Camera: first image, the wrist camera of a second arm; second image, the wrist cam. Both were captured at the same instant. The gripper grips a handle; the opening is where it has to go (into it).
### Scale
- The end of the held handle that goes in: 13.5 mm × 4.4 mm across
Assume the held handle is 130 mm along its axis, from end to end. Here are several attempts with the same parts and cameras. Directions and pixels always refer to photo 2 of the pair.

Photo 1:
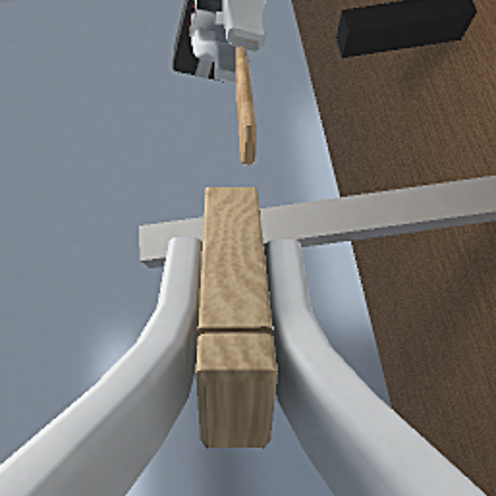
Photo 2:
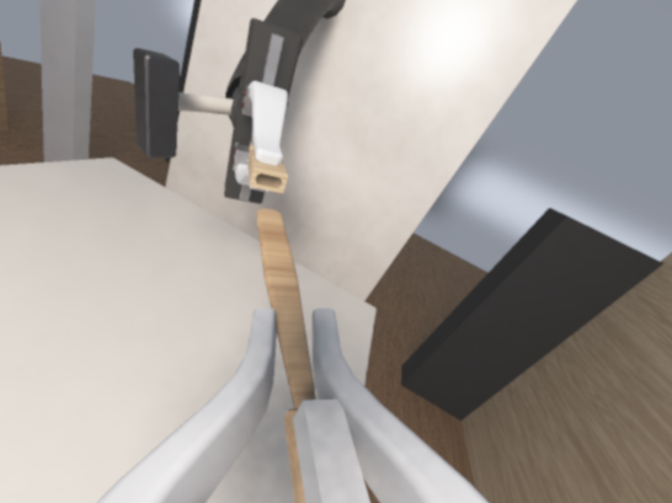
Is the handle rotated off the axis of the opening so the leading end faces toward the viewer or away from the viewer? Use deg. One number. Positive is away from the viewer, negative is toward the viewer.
-0.2

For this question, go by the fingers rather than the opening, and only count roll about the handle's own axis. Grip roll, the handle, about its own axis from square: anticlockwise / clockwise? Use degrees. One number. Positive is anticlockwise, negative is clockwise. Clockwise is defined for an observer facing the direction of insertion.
-14.5

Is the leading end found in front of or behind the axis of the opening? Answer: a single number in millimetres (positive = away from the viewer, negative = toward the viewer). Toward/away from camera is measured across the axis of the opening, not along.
4.4

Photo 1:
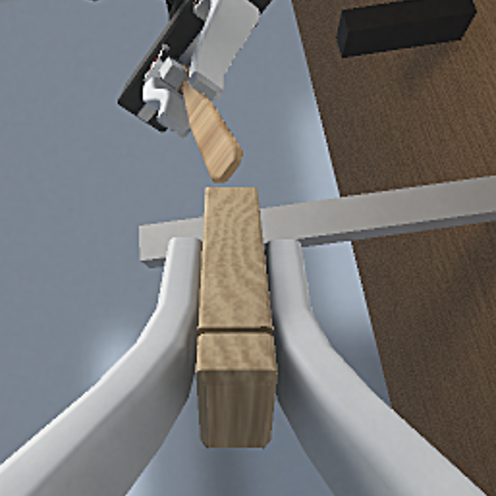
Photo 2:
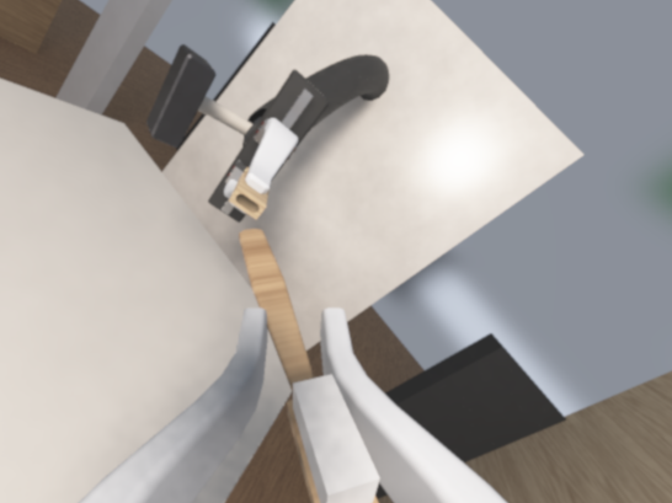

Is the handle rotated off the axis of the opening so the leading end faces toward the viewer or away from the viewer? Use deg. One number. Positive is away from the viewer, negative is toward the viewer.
7.8

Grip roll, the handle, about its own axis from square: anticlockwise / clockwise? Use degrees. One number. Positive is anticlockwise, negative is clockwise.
0.4

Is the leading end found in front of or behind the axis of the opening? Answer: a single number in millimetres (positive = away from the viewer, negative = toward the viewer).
2.1

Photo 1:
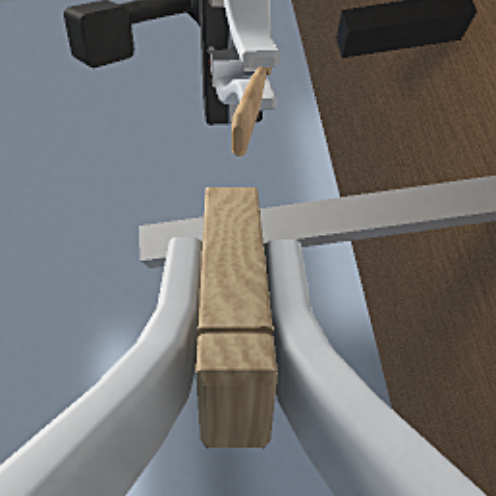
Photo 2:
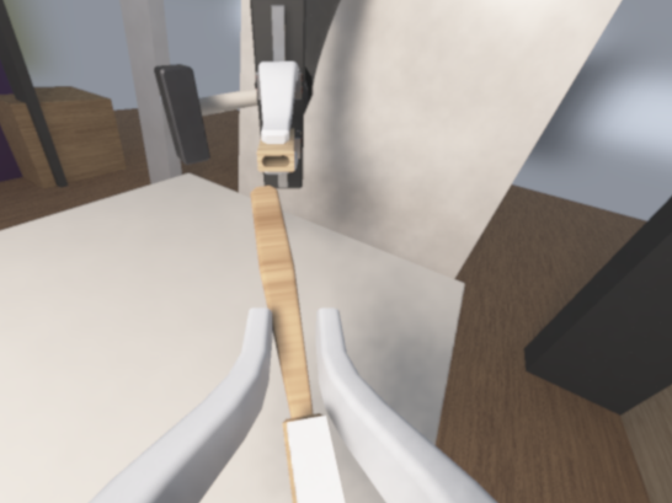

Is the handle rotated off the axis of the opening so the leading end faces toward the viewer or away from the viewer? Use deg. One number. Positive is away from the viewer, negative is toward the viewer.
-7.3

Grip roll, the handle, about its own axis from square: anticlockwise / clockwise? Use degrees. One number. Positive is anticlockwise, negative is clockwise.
-0.8

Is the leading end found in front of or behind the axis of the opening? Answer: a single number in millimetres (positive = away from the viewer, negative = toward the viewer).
3.1
